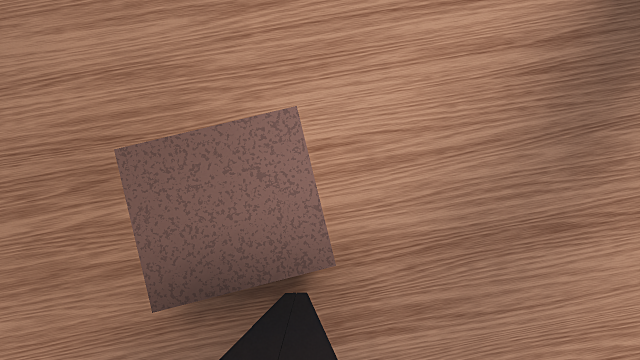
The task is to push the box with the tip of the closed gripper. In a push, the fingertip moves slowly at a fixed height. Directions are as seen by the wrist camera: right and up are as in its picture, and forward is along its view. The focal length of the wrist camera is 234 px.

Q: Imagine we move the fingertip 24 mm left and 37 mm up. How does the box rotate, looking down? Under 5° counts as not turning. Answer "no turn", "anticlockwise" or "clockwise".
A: clockwise
